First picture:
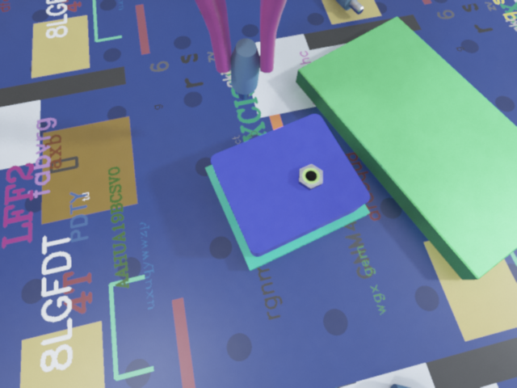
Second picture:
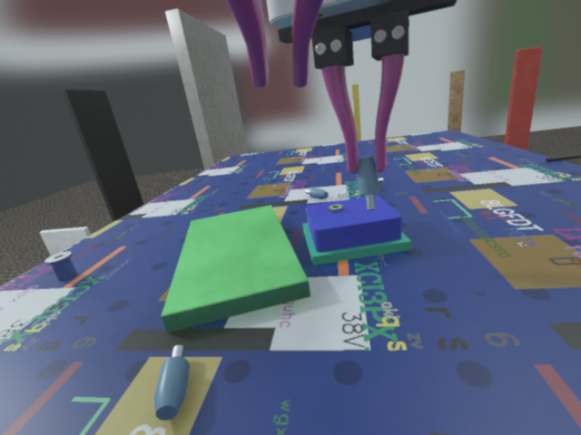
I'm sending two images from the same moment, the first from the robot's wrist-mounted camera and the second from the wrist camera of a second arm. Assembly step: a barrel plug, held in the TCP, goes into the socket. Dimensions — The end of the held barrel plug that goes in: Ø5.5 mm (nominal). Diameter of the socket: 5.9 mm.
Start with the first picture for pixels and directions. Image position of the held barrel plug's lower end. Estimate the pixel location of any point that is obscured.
[243, 95]

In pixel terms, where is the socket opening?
[311, 175]

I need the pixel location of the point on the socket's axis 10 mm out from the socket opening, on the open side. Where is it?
[315, 167]

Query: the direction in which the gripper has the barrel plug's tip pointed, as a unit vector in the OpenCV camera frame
[-0.08, 0.18, 0.98]

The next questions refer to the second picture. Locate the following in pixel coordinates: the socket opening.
[335, 206]

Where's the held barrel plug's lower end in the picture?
[371, 209]

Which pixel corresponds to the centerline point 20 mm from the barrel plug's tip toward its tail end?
[368, 178]

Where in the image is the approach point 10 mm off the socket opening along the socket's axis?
[334, 194]

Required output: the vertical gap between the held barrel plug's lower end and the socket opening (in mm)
11.9

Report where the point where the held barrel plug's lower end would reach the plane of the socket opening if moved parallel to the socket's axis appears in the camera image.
[372, 227]

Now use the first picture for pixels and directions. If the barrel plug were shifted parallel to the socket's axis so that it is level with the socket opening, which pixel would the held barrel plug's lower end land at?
[244, 110]

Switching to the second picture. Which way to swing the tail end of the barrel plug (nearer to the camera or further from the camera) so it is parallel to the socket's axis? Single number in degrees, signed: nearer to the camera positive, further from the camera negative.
9

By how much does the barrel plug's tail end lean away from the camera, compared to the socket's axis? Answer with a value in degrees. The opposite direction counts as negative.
9

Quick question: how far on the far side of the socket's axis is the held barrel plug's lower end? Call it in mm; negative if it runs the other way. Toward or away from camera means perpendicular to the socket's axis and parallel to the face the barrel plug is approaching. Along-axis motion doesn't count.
-42.5

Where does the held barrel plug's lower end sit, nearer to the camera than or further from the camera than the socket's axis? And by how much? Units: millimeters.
42.5 mm nearer

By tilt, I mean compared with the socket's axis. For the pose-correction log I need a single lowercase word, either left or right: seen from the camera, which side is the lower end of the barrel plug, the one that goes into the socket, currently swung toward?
right

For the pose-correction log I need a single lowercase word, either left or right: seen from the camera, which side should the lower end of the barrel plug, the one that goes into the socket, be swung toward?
left

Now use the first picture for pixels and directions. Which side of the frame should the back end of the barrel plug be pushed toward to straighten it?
Left

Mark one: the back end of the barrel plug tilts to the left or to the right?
right
